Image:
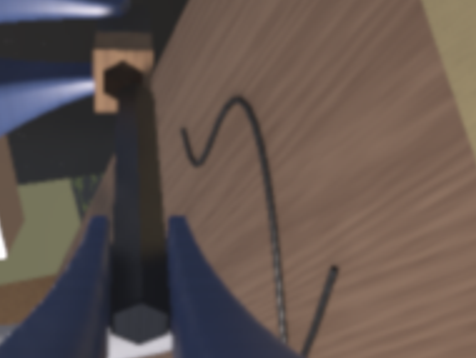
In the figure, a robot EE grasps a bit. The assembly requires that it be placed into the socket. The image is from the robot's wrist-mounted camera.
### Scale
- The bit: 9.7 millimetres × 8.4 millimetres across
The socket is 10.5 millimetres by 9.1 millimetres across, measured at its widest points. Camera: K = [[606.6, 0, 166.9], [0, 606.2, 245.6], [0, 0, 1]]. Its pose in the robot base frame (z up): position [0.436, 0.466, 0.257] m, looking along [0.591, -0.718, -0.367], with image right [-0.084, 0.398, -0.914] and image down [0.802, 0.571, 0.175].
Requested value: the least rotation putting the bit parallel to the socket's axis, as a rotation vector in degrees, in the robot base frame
[1, -1, 2]
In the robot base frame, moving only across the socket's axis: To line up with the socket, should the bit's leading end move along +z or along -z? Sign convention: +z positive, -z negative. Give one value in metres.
0.0027
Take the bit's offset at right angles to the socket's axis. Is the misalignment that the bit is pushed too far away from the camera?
Yes
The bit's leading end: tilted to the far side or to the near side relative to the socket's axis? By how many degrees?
Near side, 2 degrees
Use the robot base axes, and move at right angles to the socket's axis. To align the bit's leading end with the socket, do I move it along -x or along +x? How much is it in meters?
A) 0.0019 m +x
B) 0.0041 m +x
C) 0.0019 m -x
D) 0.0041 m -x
D
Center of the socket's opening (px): (123, 82)
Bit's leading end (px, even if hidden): (135, 100)
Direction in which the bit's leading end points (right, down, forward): [-0.05, -0.63, 0.78]
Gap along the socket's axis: 0.0003 m
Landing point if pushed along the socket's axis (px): (135, 100)
